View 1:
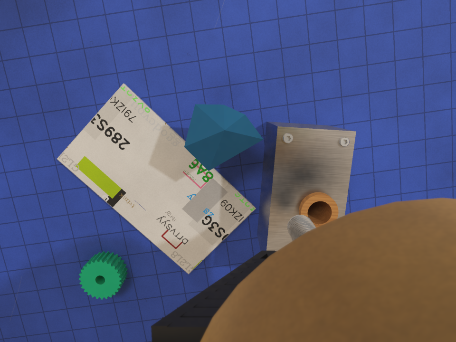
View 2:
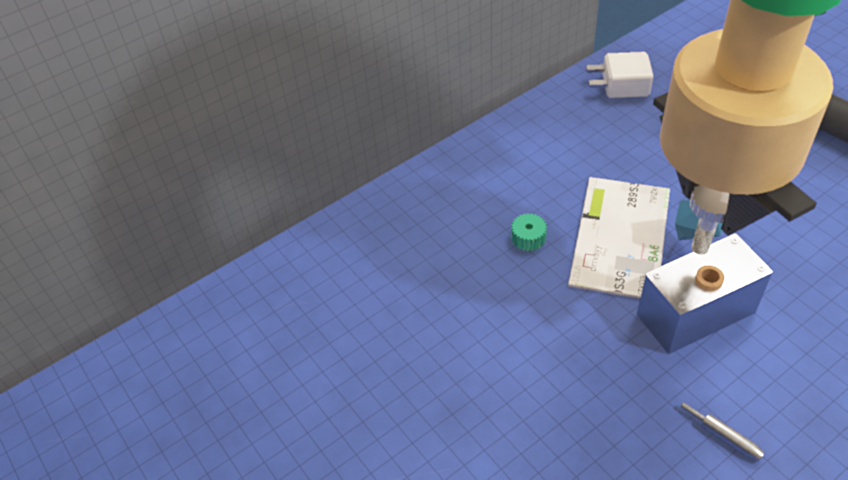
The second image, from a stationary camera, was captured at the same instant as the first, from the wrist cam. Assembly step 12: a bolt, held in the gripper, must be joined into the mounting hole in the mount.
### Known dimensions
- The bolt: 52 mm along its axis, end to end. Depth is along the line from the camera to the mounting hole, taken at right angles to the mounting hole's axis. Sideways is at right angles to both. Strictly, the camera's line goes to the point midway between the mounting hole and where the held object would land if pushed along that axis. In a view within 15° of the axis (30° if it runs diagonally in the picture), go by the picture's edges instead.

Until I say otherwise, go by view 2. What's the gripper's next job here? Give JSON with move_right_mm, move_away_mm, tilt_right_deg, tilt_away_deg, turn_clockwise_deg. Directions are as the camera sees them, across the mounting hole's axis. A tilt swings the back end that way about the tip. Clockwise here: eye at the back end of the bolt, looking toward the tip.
{"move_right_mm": 11.7, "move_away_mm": -6.9, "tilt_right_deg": 0, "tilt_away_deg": 0, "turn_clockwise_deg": 0}
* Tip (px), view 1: [299, 226]
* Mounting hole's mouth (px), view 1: [319, 212]
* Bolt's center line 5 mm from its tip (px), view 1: [301, 230]
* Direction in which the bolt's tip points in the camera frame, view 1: [0.00, -0.19, 0.98]
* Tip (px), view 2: [700, 249]
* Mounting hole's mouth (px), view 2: [710, 275]
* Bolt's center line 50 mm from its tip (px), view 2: [714, 199]
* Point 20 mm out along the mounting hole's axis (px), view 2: [716, 257]
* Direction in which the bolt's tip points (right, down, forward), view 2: [0.06, 0.64, 0.76]
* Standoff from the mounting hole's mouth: 1.58 cm
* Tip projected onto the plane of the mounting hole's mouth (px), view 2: [695, 263]
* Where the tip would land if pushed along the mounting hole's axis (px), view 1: [293, 215]
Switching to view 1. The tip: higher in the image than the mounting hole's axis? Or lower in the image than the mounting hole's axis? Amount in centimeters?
Lower, 0.14 cm
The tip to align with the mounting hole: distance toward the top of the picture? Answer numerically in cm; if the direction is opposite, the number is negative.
0.14
